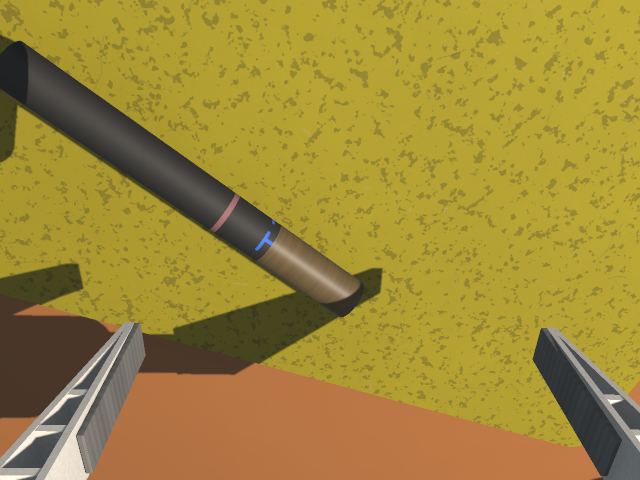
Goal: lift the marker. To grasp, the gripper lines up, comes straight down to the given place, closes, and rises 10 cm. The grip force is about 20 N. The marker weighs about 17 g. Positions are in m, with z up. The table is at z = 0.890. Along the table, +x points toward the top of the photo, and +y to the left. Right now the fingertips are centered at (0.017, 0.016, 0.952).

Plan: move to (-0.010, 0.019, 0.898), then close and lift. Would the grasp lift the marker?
No
